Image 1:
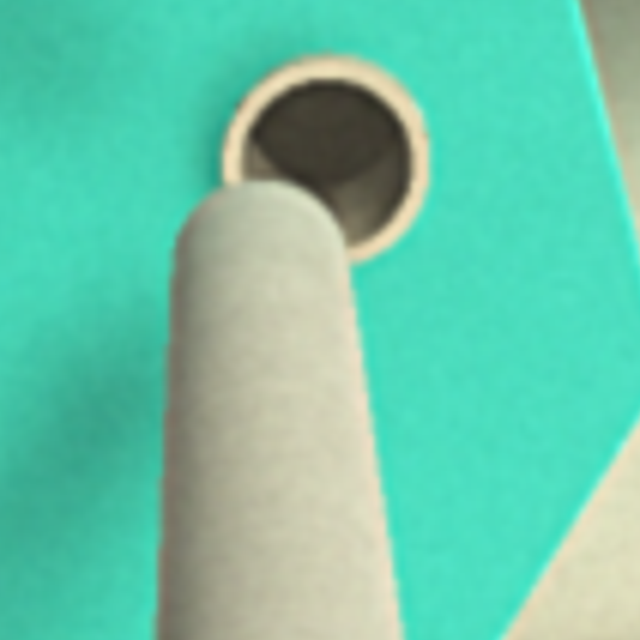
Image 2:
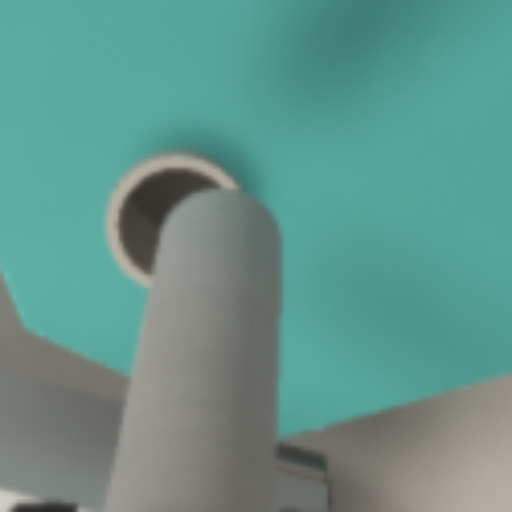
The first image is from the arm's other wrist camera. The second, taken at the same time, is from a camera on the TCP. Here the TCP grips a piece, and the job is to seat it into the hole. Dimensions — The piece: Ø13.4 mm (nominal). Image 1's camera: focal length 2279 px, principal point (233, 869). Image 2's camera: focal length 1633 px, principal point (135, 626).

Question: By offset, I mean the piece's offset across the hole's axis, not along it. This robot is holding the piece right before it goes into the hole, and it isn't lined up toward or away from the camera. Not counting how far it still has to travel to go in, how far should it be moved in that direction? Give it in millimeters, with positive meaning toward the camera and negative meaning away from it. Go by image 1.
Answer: +3 mm
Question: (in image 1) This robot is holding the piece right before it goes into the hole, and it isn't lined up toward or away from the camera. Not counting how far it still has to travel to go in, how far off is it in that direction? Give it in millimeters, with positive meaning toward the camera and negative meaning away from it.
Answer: -3 mm
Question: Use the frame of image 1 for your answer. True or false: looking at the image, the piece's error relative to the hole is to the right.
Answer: False
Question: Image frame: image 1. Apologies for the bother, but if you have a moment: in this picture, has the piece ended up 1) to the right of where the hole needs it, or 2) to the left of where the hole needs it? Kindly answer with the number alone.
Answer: 2
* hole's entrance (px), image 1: (326, 166)
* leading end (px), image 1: (259, 267)
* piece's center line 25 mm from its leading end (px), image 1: (265, 394)
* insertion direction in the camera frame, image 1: [0.03, -0.56, 0.83]
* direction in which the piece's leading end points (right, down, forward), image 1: [-0.01, -0.56, 0.83]
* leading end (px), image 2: (221, 248)
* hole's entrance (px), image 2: (177, 226)
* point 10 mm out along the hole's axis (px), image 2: (174, 258)
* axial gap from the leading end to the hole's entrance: 15 mm
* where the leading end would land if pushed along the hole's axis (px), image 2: (222, 201)
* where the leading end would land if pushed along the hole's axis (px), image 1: (262, 205)
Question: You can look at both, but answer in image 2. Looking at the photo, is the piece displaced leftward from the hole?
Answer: No
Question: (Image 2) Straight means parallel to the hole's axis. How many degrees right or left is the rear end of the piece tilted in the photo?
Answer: 2° left.
